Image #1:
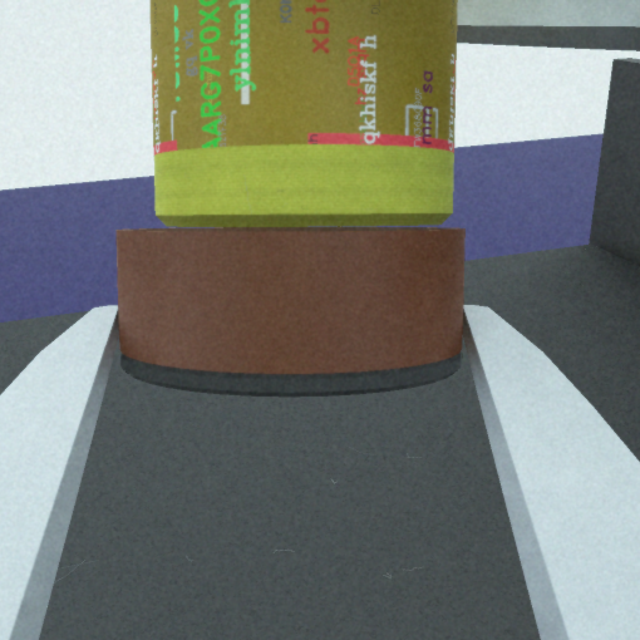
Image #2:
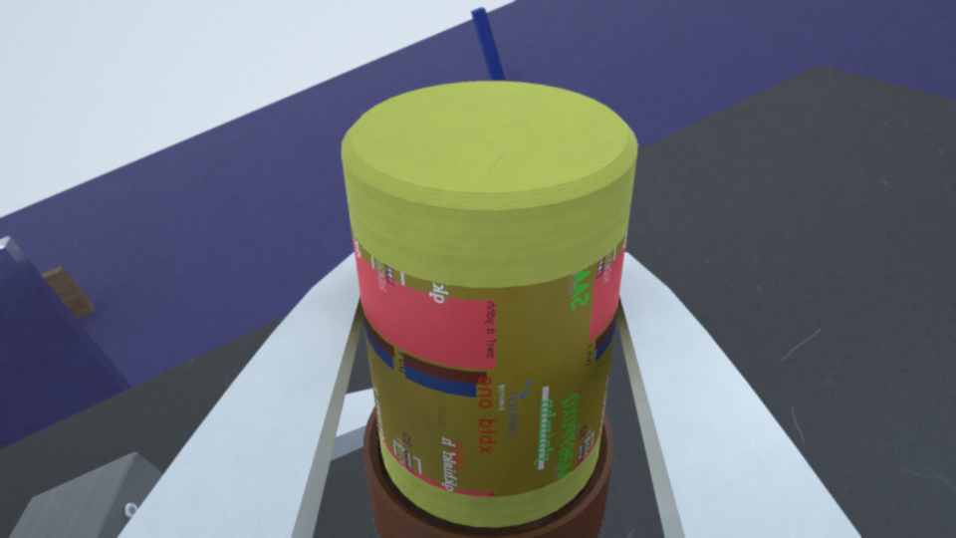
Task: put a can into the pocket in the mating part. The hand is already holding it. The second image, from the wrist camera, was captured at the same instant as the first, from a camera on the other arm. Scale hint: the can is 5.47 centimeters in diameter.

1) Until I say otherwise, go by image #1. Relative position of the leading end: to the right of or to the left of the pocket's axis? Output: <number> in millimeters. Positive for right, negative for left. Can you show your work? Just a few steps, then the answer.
Leading end at [303, 225], pocket at [290, 228]
Gap along the axis ≈ 0.6 mm
Pushed straight in, it lands at [303, 228]
Its miss has a component of 13.2 px right
Scale that way ≈ 5.35 px/mm
Offset = 13.2 / 5.35 = 2.5 mm
Answer: +2.5

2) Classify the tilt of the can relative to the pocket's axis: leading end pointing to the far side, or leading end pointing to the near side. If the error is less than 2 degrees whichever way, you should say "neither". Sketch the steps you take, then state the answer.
If it were straight, the can would be seen about 89° from end-on
It's seen about 89° from end-on
Its tail end leans 89 - 89 = 0°
Answer: neither
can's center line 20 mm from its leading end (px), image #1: [303, 115]
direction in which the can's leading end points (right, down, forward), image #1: [0.01, 0.99, 0.14]
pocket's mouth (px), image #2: [487, 432]
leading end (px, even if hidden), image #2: [489, 438]
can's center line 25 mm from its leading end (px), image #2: [489, 364]
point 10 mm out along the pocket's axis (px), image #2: [487, 405]
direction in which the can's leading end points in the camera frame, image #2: [0.01, 0.82, 0.57]
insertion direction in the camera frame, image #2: [0.01, 0.82, 0.57]
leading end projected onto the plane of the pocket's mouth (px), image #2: [489, 439]

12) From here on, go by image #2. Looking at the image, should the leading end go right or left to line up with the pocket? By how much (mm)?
0.5 mm left
